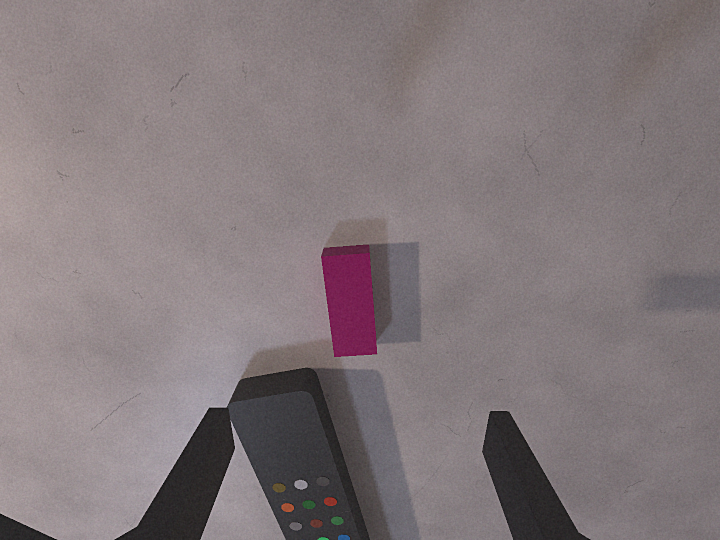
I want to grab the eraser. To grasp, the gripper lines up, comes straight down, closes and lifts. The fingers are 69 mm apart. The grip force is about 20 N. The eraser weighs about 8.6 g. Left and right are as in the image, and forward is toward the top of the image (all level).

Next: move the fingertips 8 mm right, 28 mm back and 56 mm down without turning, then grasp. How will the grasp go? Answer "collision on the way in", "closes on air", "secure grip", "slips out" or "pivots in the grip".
closes on air
